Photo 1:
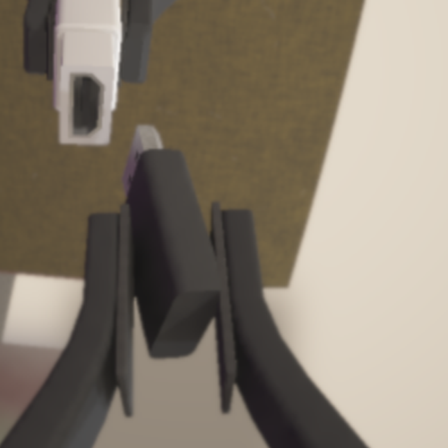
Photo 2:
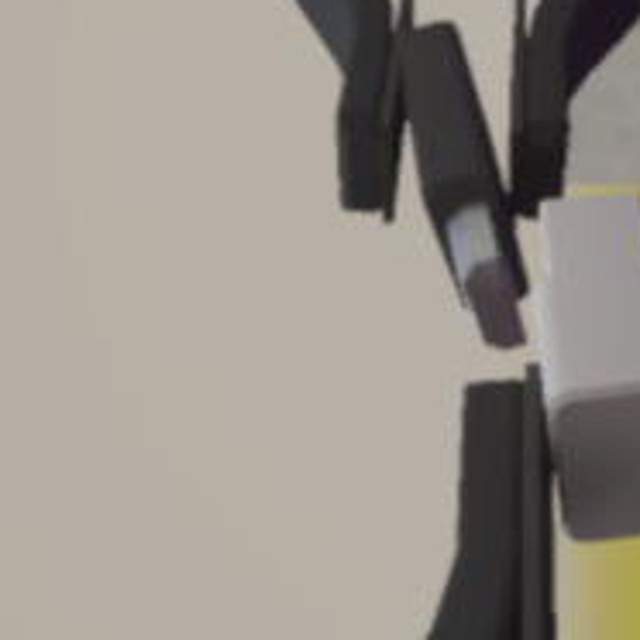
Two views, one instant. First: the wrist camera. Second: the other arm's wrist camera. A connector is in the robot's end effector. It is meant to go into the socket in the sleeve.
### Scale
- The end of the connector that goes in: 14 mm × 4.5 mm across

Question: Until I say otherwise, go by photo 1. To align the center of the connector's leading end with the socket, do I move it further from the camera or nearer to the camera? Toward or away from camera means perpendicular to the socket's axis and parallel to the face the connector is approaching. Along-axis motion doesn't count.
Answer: Nearer

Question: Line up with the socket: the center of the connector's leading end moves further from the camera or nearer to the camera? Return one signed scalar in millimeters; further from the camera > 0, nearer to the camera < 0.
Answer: -8.9

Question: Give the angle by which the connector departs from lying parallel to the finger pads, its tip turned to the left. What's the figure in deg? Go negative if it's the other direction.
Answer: 11

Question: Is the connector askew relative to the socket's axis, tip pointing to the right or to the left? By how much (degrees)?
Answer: 6° left

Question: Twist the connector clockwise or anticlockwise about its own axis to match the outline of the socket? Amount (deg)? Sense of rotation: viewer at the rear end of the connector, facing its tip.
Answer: 8° anticlockwise

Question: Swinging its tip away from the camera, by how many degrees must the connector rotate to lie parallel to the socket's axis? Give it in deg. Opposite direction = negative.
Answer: 0

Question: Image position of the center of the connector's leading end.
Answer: (140, 152)

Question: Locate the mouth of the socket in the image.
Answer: (85, 106)

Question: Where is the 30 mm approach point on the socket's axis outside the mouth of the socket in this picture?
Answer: (88, 239)

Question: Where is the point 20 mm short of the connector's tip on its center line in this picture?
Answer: (161, 236)

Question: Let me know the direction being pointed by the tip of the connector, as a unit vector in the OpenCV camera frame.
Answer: [-0.23, -0.61, 0.75]

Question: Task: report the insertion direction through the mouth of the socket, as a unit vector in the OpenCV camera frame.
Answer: [-0.13, -0.62, 0.77]

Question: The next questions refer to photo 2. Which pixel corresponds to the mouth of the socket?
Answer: (596, 268)

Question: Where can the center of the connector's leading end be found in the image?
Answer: (492, 309)

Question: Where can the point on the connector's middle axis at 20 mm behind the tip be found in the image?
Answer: (464, 182)

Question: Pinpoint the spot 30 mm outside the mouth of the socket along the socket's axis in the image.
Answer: (565, 81)

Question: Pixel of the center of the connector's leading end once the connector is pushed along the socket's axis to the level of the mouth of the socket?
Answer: (494, 335)

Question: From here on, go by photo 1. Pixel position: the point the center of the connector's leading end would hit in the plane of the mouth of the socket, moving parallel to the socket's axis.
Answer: (139, 139)

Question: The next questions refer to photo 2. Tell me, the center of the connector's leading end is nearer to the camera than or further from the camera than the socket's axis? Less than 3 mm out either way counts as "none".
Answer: Further

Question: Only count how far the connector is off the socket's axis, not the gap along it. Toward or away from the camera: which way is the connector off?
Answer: Away from the camera
